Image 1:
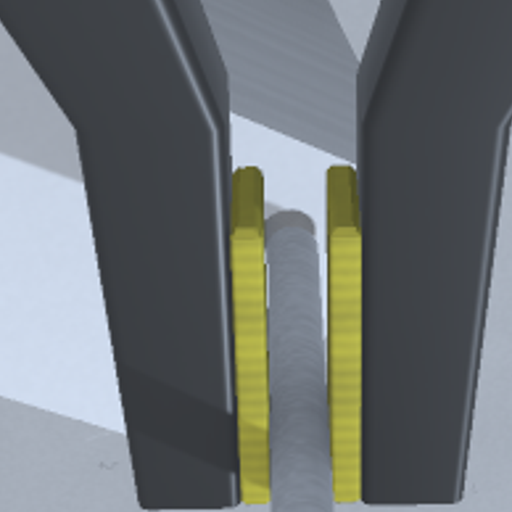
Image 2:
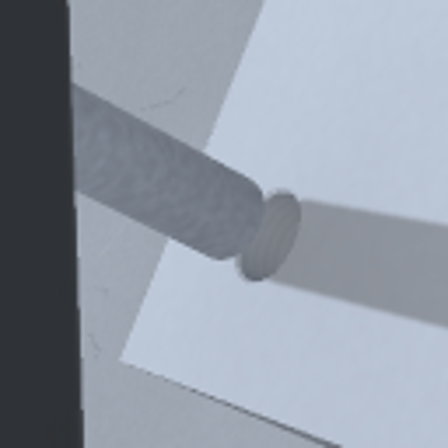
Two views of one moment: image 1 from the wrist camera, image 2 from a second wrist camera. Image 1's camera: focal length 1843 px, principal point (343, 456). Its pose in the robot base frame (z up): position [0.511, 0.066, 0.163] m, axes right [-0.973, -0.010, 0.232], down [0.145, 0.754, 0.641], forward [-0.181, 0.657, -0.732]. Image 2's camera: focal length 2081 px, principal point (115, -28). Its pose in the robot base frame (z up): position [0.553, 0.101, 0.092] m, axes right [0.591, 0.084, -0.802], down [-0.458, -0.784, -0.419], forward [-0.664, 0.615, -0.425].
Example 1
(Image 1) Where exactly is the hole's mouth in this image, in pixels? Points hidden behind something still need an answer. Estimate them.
(287, 234)
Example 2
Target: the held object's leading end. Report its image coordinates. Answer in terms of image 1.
(292, 246)
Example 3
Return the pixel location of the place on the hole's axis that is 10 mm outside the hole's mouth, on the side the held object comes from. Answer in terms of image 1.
(314, 304)
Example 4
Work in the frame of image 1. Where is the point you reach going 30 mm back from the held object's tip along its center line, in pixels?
(300, 453)
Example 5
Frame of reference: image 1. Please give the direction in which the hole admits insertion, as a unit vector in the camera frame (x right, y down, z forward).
[-0.23, -0.64, 0.73]
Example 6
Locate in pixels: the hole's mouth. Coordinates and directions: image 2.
(266, 235)
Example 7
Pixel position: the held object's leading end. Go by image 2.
(237, 221)
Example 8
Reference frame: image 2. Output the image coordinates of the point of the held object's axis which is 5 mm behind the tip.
(167, 185)
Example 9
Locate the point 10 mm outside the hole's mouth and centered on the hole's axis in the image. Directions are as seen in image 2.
(98, 155)
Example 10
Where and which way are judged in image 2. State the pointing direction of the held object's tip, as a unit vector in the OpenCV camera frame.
[0.68, 0.41, 0.61]
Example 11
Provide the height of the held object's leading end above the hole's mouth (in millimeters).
1.8 mm
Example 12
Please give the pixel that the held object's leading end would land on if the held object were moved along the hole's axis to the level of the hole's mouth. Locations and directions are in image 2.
(266, 235)
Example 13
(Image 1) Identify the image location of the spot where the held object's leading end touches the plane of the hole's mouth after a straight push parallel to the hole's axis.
(288, 234)
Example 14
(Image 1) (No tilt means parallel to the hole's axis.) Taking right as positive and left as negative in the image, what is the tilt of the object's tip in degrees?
9°
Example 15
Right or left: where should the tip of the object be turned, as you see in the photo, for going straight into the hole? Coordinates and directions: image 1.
left
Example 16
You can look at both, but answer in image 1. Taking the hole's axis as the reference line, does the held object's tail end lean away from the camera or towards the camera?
towards
